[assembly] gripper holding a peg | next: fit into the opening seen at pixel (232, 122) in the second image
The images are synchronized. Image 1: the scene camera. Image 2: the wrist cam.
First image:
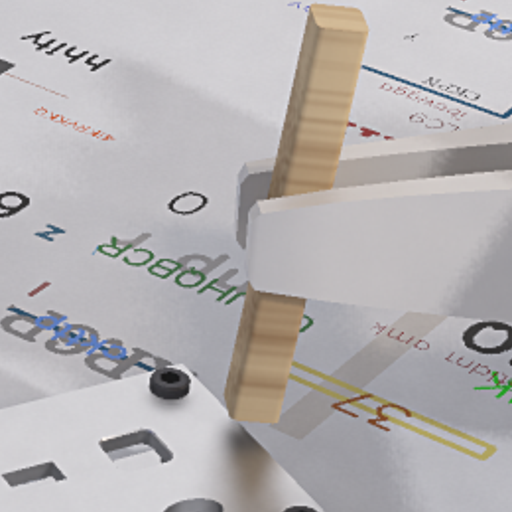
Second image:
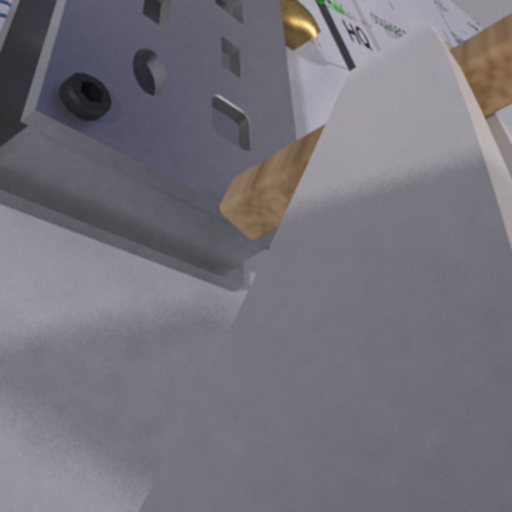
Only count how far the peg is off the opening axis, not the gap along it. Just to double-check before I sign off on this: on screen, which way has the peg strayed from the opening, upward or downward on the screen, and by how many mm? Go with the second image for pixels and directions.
Downward, 13.1 mm
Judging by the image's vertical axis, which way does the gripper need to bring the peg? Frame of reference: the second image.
Up
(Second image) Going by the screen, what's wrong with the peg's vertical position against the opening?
It's low
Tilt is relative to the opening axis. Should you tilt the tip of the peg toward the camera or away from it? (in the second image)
toward
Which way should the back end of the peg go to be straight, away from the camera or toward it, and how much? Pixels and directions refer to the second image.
Away from the camera, 7 degrees.
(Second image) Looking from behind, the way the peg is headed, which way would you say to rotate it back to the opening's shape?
Counterclockwise.
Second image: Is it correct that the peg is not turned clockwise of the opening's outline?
No
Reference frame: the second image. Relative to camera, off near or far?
Near
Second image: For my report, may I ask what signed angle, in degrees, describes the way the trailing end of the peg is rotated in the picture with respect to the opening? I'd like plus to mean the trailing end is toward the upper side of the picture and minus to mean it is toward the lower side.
-2°
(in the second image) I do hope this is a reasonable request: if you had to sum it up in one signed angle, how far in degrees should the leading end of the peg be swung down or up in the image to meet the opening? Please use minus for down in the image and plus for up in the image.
-2°
